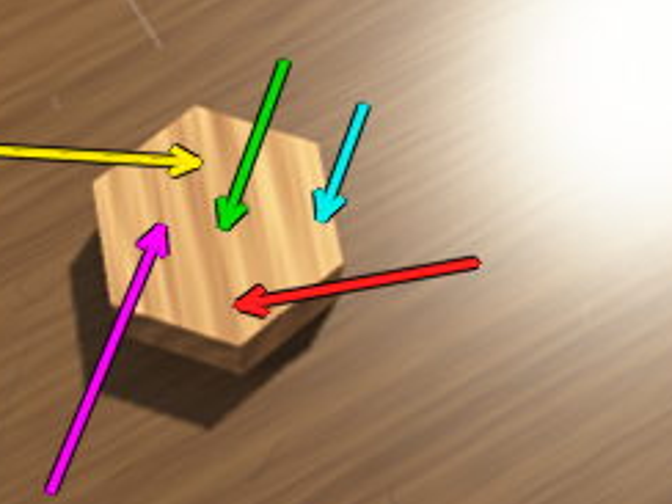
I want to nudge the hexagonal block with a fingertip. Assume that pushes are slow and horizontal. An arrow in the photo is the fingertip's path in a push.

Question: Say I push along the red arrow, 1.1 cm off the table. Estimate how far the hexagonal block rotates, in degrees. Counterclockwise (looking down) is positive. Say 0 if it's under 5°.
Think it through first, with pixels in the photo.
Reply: The push goes from [474, 262] to [240, 304].
In the photo, it goes mostly left.
The center of mass is at [219, 239]. Projected to the push's height, it's at [218, 233].
The push's line passes below the center of mass.
Pushing left, below the center of mass, turns it clockwise.
Answer: -44
